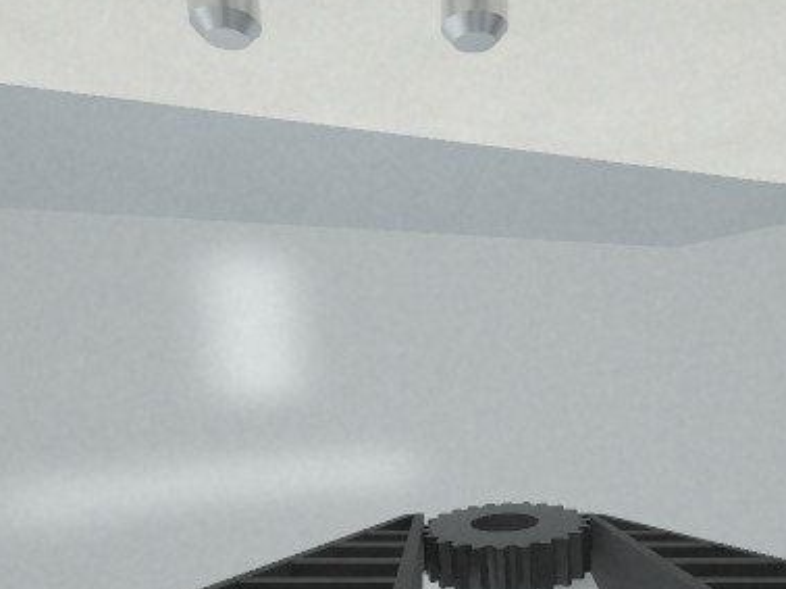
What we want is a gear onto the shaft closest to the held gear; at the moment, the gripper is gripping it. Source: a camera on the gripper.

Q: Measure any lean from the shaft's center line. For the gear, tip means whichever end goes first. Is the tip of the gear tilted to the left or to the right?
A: The tip is tilted to the left.

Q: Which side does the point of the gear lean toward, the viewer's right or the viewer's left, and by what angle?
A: The viewer's left, 3°

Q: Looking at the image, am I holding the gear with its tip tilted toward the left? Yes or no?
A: Yes

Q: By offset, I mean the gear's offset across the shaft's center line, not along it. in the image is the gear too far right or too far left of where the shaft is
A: too far right
